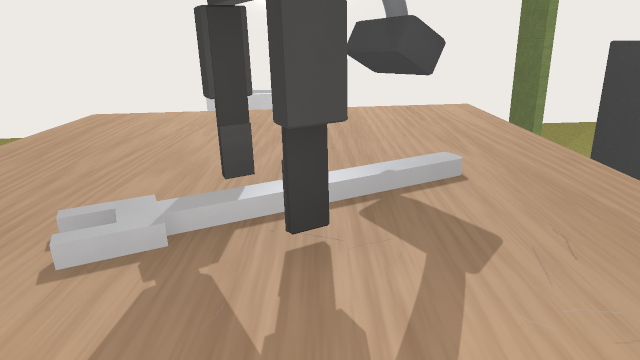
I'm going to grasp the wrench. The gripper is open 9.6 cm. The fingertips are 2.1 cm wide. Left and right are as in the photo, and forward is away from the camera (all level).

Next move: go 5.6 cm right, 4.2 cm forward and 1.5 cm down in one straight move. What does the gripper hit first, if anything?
The table
